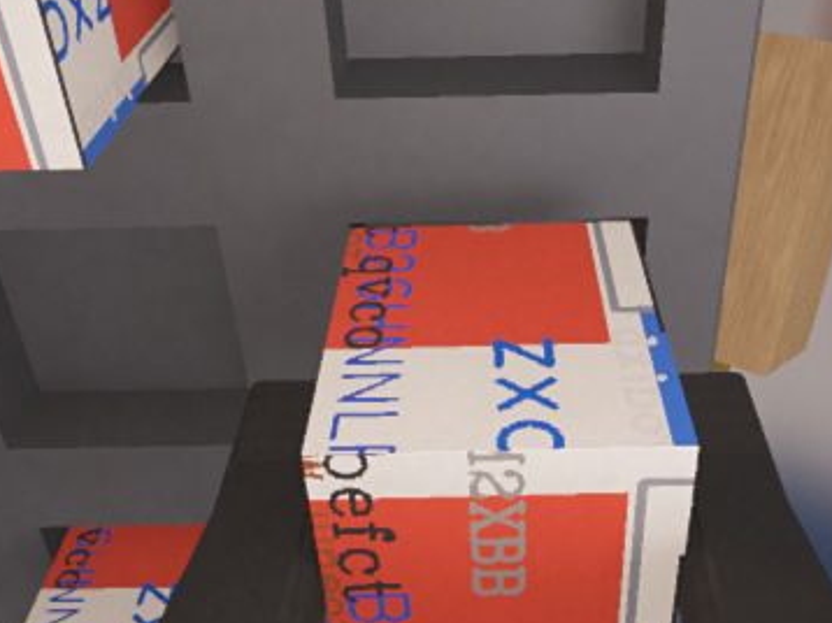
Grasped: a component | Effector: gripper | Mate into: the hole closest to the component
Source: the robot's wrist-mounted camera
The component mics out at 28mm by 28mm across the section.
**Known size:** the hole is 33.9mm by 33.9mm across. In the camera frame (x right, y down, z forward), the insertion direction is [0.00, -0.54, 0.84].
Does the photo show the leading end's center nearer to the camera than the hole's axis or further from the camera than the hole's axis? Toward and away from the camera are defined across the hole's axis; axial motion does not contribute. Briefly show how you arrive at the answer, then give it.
Leading end at x=494, y=338, hole at x=500, y=338
Gap along the axis ≈ 11.8 mm
Pushed straight in, it lands at x=493, y=276
Its miss has a component of 62.5 px nearer to the camera
Scale that way ≈ 6.76 px/mm
Offset = 62.5 / 6.76 = 9.2 mm
Final answer: nearer

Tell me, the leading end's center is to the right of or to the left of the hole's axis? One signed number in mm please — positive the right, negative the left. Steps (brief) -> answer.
Leading end at x=494, y=338, hole at x=500, y=338
Gap along the axis ≈ 11.8 mm
Pushed straight in, it lands at x=493, y=276
Its miss has a component of 5.5 px to the left
Scale that way ≈ 8.33 px/mm
Offset = 5.5 / 8.33 = 0.7 mm
Final answer: -0.7

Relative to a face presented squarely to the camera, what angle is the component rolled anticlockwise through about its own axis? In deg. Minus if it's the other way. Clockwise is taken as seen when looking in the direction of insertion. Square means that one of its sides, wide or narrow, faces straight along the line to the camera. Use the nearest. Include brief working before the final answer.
Across its leading end, its midline runs from x=363, y=341 to x=625, y=335
Square to the camera, that would run from x=364, y=342 to x=625, y=334
So it's rolled about 0°
Final answer: 0

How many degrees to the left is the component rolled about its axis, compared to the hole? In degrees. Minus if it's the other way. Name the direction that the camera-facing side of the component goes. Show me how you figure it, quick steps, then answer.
Across its leading end, its midline runs from x=363, y=341 to x=625, y=335
Matched to the hole, that would run from x=363, y=341 to x=625, y=335
So it's rolled about 0°
Final answer: 0
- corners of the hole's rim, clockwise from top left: x=349, y=222, x=648, y=217, x=630, y=438, x=374, y=442
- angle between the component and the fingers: 2 degrees
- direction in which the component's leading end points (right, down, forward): [-0.01, -0.52, 0.85]
